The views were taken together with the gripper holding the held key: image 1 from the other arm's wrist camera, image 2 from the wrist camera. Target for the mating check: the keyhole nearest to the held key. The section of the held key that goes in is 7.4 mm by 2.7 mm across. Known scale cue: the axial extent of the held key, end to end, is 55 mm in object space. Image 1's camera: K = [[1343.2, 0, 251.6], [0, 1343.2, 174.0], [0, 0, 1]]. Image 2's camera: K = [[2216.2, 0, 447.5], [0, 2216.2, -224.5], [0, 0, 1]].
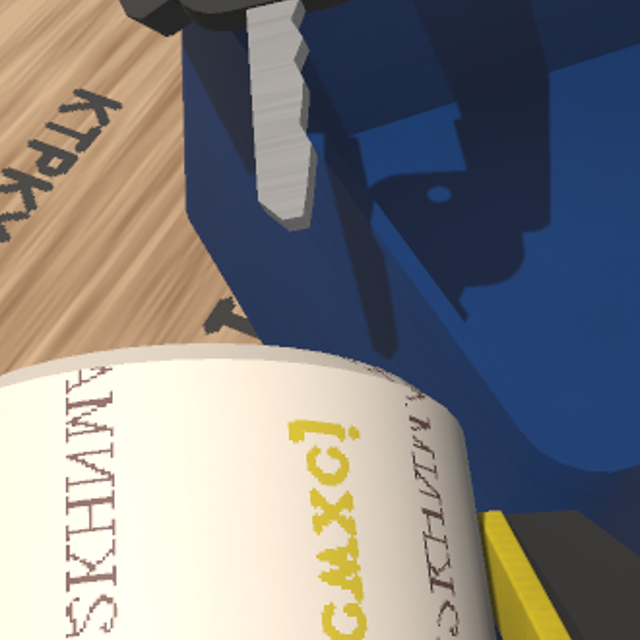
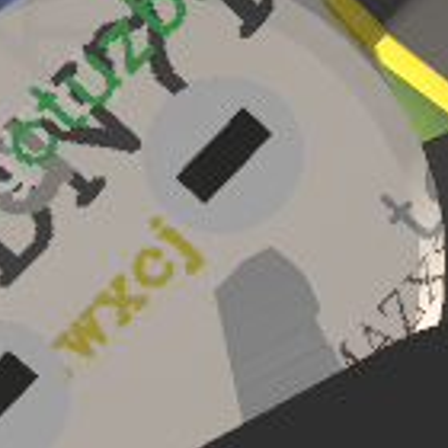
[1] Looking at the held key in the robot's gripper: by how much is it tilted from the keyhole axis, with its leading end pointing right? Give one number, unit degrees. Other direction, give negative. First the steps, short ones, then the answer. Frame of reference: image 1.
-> Leading end at (296, 223)
20 mm back along its center line: (284, 72)
If it were straight, that would be at (280, 71)
The difference has a component of 3.5 px right
At about 8.71 px/mm, that's 3.5 / 8.71 = 0.4 mm
Its rear end leans asin(0.4 / 20) = 1° that way, so its leading end points left
=> -1
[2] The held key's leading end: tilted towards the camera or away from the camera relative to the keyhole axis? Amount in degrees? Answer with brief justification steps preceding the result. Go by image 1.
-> Leading end at (296, 223)
20 mm back along its center line: (284, 72)
If it were straight, that would be at (280, 71)
The difference has a component of 1.3 px away from the camera
At about 5.01 px/mm, that's 1.3 / 5.01 = 0.3 mm
Its rear end leans asin(0.3 / 20) = 1° that way, so its leading end points towards the camera
=> towards, 1°
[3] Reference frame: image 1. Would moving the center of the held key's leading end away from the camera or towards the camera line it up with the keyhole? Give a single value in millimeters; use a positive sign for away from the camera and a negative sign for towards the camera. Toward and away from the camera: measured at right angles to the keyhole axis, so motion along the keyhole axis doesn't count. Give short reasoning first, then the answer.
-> Image 1: leading end at (296, 223), keyhole at (318, 446)
Image 2: leading end at (265, 269), keyhole at (224, 155)
Let g be the gap along the axis, d the offset away from image 1's camera, and s the offset to the right in image 1
s ≈ 0.1 mm
In image 1 it looks 23.5 mm out along the axis: 0.94 g - 0.33 d = 23.5
In image 2 it looks 8.7 mm out along the axis: 0.29 g - 0.86 d - 0.43 s = 8.7
Solving: g = 24.3 mm, d = -2.0 mm
=> +2.0
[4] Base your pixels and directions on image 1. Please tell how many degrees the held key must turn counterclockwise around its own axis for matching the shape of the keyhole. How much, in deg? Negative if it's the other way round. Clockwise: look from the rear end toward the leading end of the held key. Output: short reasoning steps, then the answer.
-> Across its leading end, its midline runs from (286, 225) to (306, 221)
Matched to the keyhole, that would run from (285, 224) to (306, 223)
So it's rolled about 19° clockwise
=> +19
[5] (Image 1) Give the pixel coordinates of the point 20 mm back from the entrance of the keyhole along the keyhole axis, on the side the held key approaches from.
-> (299, 267)
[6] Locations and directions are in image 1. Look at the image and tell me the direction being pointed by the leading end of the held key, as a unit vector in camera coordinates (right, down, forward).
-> [0.05, 0.85, -0.52]
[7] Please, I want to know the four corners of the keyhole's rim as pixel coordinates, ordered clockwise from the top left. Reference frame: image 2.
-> (243, 106), (273, 133), (204, 204), (174, 177)
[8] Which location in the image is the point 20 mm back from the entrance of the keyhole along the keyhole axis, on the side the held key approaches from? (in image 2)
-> (242, 231)
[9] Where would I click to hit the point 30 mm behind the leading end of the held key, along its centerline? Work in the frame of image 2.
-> (312, 426)
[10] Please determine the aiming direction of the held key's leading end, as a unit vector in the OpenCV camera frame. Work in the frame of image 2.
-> [-0.17, -0.09, 0.98]
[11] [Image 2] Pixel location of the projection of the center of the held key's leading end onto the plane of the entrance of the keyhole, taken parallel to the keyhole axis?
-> (240, 173)
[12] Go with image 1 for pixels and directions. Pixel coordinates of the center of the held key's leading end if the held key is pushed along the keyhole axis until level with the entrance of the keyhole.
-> (317, 439)
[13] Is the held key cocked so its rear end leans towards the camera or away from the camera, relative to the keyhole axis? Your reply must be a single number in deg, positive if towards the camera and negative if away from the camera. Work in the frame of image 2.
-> +1
